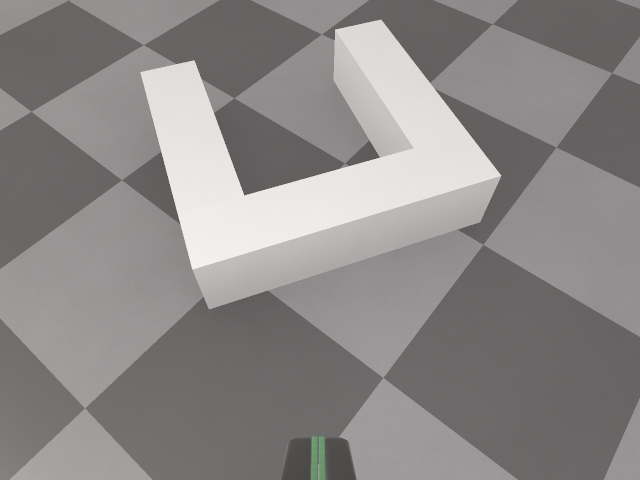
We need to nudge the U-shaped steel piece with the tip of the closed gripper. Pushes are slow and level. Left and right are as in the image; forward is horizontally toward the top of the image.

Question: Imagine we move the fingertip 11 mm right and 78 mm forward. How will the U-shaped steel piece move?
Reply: It slides, and turns counterclockwise by about 10° (seen from above).
